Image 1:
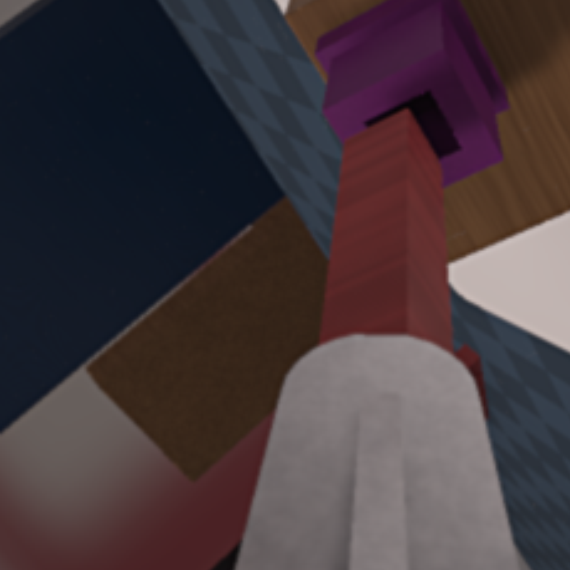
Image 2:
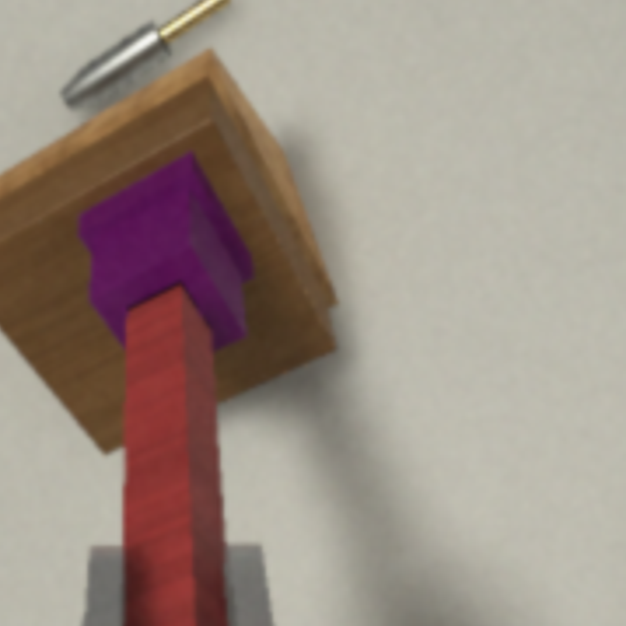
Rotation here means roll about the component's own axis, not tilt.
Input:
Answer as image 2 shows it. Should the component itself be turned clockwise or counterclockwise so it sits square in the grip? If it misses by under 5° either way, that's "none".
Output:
Clockwise
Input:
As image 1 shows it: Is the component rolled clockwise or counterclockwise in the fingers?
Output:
Counterclockwise
